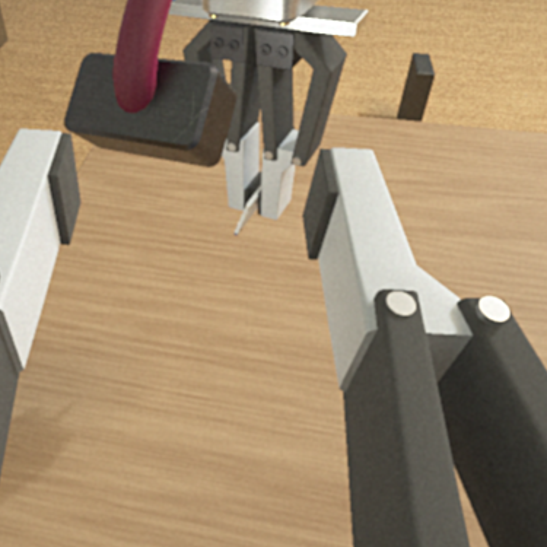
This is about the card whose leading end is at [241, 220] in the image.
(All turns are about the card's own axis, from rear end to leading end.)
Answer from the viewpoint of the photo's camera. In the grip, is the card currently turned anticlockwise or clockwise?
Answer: clockwise
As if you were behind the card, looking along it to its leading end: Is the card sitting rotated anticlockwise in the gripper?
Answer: yes
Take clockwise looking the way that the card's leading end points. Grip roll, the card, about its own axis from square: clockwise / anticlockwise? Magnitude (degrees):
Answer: 19° anticlockwise
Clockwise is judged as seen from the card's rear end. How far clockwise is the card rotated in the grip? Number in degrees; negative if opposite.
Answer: -19
